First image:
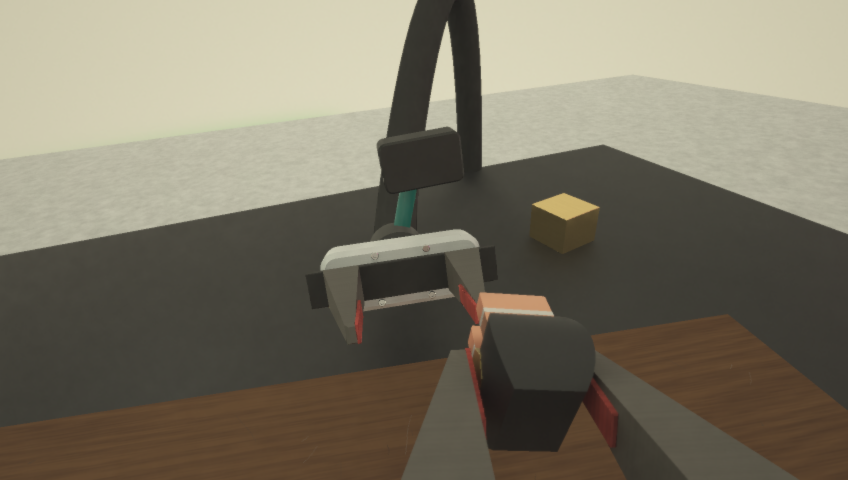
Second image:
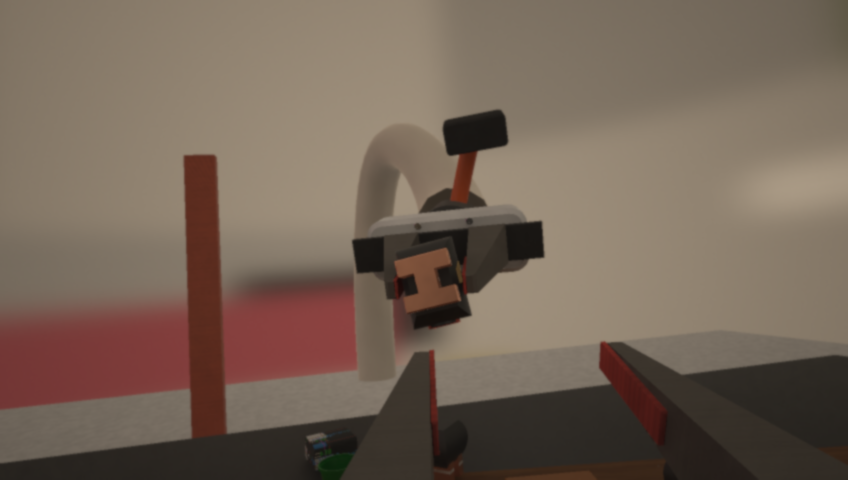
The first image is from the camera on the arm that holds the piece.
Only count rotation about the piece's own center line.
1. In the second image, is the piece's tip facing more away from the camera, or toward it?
Toward
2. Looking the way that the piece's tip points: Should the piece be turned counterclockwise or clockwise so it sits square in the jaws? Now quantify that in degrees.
Counterclockwise, 10 degrees
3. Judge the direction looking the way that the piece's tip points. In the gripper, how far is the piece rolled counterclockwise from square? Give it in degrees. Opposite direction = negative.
-10
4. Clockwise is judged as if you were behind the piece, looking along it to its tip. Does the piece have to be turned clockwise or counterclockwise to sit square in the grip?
Counterclockwise
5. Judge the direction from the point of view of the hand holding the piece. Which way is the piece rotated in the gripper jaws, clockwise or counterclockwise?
Clockwise
